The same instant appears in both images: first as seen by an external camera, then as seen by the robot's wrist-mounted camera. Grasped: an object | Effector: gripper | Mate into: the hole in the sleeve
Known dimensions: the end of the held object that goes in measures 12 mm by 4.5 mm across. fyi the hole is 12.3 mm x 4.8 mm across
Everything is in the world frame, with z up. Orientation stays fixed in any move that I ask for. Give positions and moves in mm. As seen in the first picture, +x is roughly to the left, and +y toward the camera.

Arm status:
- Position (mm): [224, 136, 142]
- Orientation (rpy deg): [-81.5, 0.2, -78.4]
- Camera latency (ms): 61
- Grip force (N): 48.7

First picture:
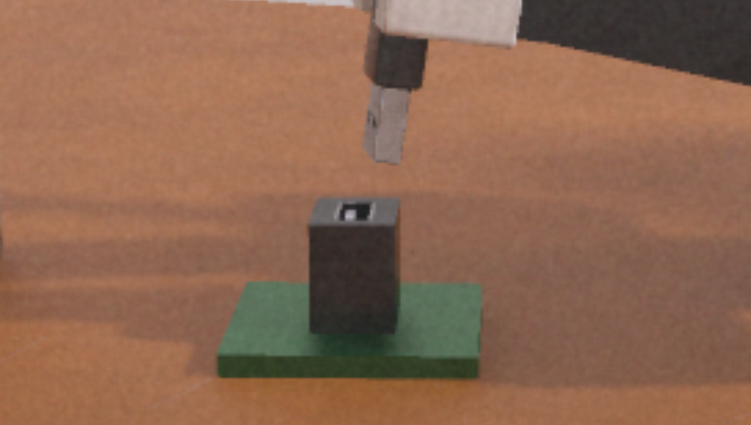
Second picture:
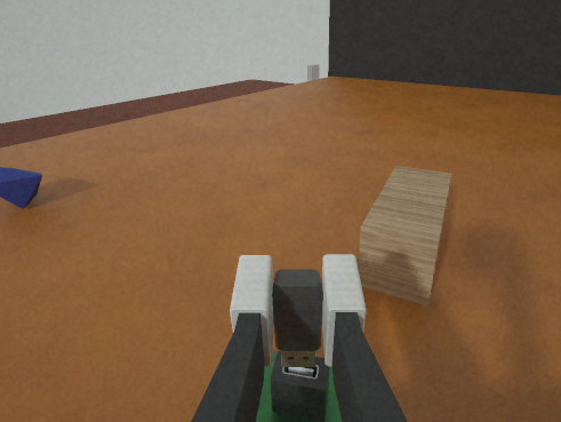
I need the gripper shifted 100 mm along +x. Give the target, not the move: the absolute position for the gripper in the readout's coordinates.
[324, 136, 142]

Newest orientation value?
[-81.5, 0.2, -78.4]
